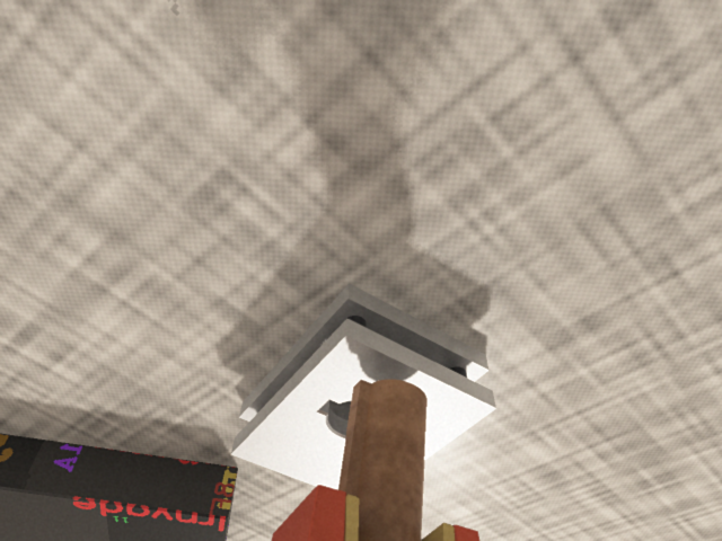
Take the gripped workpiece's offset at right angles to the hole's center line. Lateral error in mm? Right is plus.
8 mm
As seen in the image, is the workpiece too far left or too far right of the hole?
Too far right
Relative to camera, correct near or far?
Far
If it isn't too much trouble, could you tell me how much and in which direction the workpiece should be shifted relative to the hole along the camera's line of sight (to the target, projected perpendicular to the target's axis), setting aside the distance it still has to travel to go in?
15 mm away from the camera
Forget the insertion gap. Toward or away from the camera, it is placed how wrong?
Too much toward the camera
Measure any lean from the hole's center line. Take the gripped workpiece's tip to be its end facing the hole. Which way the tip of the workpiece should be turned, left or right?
It should be turned to the left.
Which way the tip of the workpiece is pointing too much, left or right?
It points too much to the right.
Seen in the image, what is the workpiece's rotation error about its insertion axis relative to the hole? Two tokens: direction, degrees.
anticlockwise 7
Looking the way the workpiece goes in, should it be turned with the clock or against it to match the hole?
With it
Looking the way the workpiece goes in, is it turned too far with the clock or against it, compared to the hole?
Against it
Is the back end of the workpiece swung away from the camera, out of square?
Yes
